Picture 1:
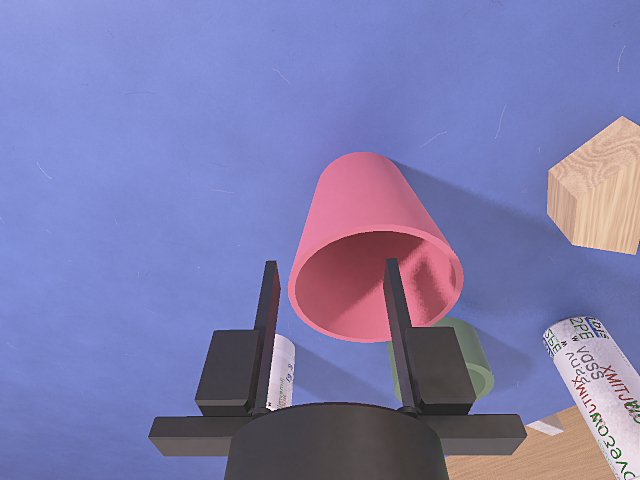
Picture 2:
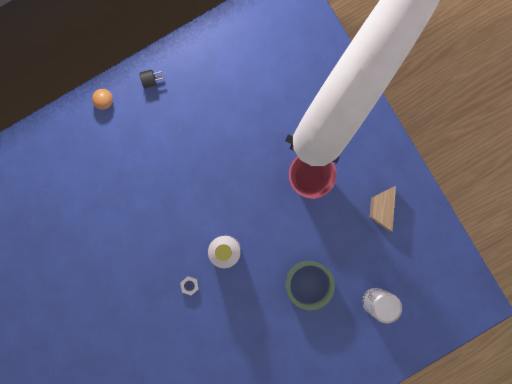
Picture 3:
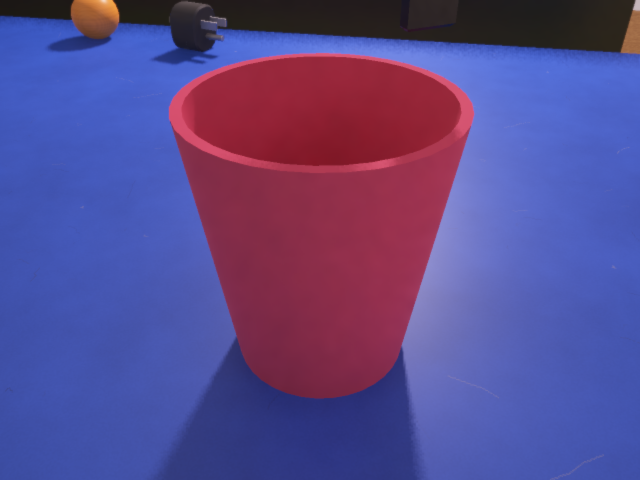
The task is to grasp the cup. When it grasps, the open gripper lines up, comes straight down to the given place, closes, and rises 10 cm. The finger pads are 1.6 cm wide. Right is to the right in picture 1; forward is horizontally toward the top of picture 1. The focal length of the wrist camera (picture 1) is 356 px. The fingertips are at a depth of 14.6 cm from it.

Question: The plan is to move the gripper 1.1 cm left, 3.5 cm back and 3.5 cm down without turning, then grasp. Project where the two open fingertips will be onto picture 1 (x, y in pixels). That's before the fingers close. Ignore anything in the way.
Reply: [269, 272] and [348, 270]

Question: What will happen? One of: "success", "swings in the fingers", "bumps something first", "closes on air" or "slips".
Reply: success
